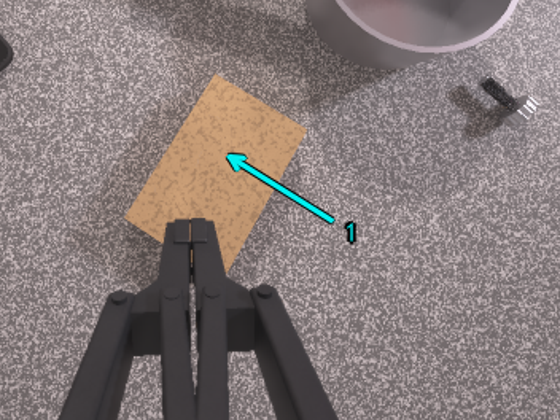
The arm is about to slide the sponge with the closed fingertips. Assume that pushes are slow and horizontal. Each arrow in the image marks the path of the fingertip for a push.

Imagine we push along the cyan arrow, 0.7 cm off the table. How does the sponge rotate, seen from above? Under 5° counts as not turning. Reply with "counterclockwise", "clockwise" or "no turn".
counterclockwise
